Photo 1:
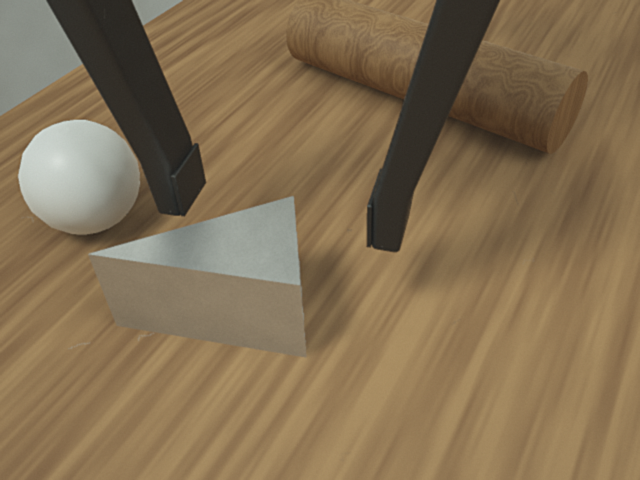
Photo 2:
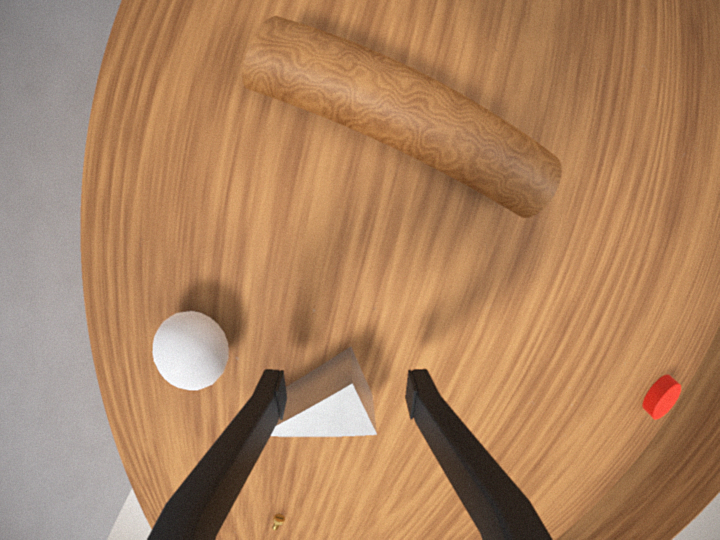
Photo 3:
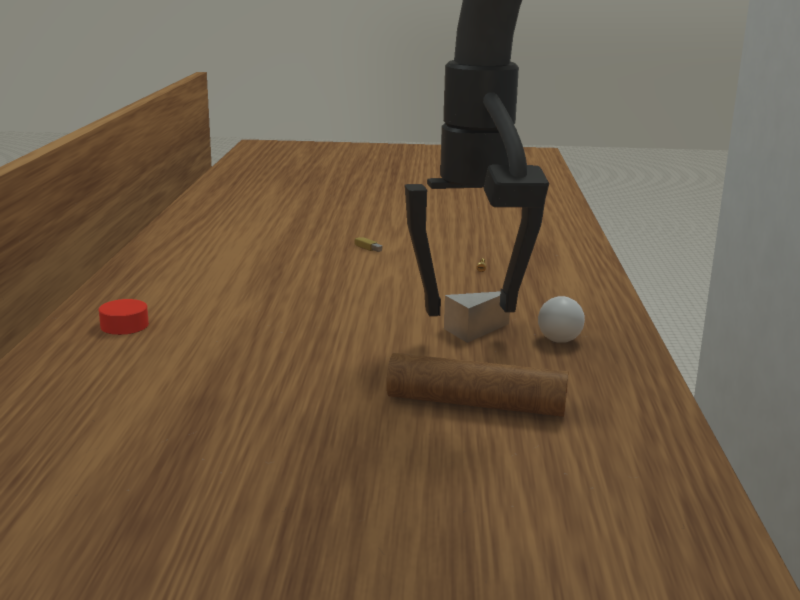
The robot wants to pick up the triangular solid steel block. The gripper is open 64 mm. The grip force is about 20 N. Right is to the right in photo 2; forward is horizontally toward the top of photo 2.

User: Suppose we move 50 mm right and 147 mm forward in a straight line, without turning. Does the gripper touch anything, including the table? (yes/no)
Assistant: yes
